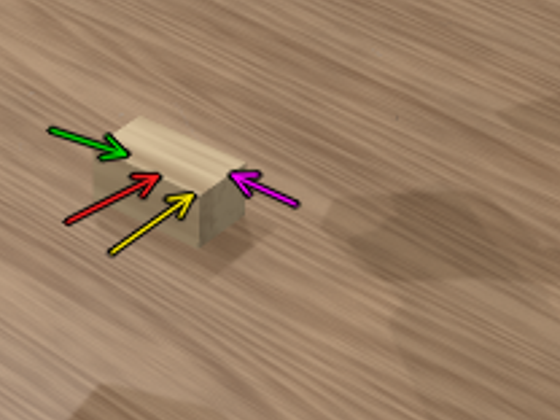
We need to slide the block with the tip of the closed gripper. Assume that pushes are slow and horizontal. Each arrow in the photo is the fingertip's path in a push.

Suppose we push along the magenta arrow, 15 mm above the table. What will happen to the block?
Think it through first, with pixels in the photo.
The push goes from (295, 204) to (233, 175).
In the photo, it goes mostly left.
The center of mass is at (168, 181). Projected to the push's height, it's at (169, 167).
The push's line passes above the center of mass.
Pushing left, above the center of mass, turns it counterclockwise.
Answer: It slides, and turns counterclockwise by about 10° (seen from above).
